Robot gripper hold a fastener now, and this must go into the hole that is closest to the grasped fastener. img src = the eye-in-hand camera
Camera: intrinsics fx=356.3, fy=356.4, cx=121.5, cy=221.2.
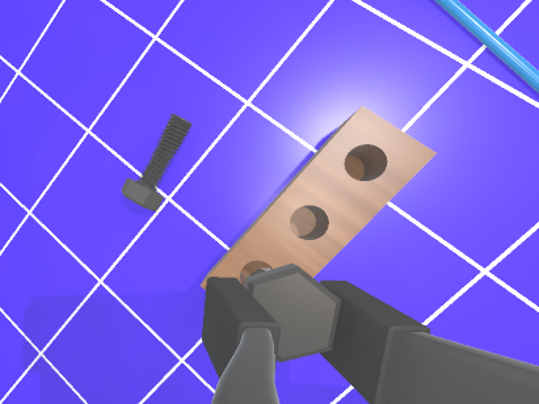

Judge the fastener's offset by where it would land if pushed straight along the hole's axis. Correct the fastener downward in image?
Yes
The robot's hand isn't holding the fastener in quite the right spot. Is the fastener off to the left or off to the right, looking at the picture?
It's off to the right.
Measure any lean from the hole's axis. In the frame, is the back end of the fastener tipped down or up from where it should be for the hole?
up
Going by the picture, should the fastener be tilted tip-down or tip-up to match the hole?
tip-up
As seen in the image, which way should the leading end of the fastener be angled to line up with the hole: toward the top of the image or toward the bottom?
top
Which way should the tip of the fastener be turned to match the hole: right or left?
Right
